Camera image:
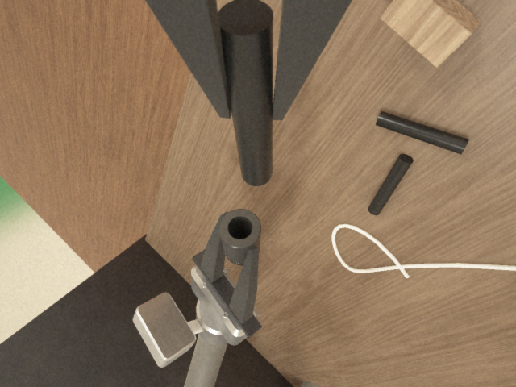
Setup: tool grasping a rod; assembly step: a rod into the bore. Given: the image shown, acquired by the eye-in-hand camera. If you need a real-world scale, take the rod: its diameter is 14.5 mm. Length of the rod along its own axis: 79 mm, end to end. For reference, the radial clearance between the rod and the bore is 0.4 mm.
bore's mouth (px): (240, 227)
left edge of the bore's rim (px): (227, 228)
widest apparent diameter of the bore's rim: 25 px
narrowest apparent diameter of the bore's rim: 23 px
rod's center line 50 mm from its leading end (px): (251, 96)
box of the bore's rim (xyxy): [227, 216, 252, 239]
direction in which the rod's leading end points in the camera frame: [0.04, 0.45, 0.89]
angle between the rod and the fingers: 13°
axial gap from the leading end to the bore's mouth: 58.2 mm
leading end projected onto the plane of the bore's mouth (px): (256, 220)

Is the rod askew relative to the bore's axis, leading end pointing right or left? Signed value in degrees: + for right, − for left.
3

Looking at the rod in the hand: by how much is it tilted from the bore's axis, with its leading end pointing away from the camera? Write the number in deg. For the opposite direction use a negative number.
1

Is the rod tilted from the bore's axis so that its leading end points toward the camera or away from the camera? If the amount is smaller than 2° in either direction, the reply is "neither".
neither

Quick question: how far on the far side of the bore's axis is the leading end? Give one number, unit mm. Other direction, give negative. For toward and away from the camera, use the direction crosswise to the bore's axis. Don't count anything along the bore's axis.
4.2

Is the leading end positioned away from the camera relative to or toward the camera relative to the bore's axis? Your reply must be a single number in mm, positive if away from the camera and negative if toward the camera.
4.2
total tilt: 3°
